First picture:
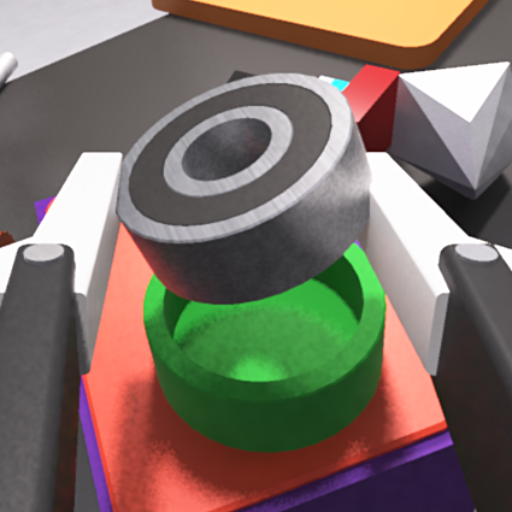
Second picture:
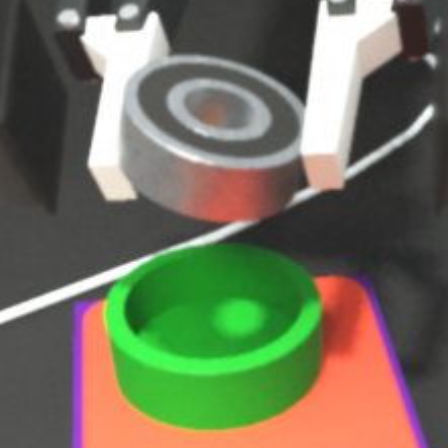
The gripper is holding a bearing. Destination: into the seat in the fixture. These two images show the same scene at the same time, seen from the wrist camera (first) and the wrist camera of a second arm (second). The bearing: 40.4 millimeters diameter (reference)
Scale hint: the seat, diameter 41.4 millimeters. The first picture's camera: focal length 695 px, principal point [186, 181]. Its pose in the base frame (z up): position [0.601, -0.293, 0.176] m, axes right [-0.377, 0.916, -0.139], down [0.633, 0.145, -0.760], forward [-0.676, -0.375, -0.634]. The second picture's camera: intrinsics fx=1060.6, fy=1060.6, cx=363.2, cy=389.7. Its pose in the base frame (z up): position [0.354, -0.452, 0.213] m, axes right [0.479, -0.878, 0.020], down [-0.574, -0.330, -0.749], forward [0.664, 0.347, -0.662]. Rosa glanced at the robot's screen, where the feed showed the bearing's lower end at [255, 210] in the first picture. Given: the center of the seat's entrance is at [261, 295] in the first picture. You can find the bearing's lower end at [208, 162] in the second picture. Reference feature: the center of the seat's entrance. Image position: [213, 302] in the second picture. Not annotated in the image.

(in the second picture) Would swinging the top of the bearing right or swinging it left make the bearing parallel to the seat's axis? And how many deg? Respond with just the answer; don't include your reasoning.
left, 14°

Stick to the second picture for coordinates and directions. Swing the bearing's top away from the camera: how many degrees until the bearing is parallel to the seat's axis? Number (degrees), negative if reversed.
6

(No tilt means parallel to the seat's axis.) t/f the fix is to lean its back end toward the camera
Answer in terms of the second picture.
false

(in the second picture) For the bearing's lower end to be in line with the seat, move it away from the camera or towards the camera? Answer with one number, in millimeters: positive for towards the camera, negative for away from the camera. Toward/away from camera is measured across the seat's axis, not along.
8

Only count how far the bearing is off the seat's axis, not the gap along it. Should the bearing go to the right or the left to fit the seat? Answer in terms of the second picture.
It should go to the left.

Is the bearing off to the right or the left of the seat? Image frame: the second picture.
It's off to the right.
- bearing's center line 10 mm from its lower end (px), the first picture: [234, 166]
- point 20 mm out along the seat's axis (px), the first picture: [253, 226]
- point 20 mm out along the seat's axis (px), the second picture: [207, 229]
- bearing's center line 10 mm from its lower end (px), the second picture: [216, 124]
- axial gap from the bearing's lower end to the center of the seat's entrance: 32 mm
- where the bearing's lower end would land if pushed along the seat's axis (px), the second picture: [218, 281]
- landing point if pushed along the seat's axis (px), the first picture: [267, 327]

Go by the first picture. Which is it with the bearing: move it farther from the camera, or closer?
Move it farther from the camera, 8 mm.

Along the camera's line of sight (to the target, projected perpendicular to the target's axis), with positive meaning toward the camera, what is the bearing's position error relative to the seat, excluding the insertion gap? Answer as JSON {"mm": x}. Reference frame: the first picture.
{"mm": 8}
